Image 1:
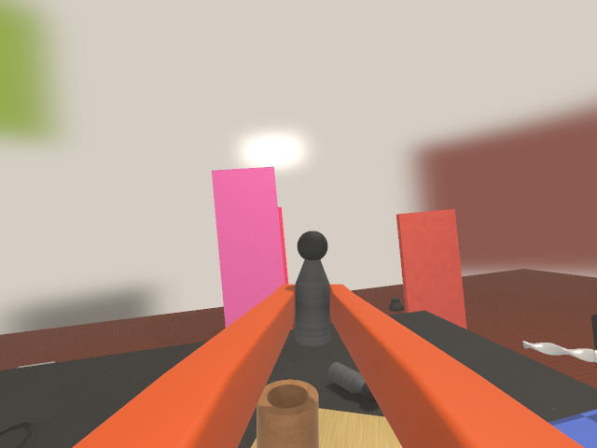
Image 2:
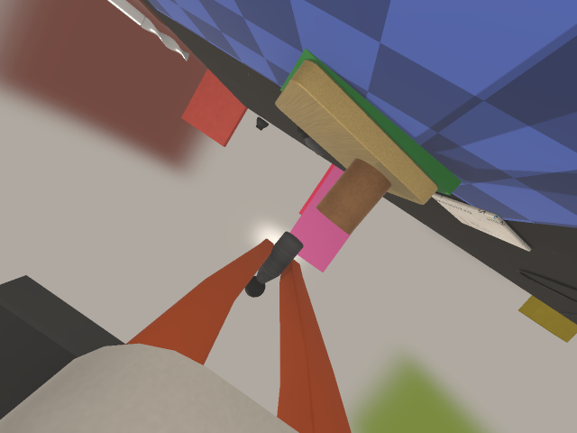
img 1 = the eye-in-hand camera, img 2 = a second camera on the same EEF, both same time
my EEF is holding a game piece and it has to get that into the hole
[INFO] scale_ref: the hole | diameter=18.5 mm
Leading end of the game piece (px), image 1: (312, 340)
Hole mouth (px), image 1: (287, 395)
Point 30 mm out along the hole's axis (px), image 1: (287, 328)
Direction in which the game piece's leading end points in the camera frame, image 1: [0.00, 1.00, 0.00]
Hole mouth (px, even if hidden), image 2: (332, 220)
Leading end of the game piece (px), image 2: (294, 238)
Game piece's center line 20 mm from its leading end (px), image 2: (275, 261)
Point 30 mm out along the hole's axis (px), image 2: (302, 256)
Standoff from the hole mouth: 24 mm
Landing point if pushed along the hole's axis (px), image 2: (318, 209)
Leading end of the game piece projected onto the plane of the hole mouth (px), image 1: (312, 394)
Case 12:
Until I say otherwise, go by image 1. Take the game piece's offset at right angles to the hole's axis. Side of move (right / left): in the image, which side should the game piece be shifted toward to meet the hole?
Left
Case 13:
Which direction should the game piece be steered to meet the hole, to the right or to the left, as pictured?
It should be steered to the left.
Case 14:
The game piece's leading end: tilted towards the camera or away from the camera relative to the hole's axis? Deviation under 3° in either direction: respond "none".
none
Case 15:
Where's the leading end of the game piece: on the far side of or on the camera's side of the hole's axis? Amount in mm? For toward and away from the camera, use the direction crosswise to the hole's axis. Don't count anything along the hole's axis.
1 mm to the far side
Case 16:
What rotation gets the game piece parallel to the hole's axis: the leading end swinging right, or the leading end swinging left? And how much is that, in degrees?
0.4° right
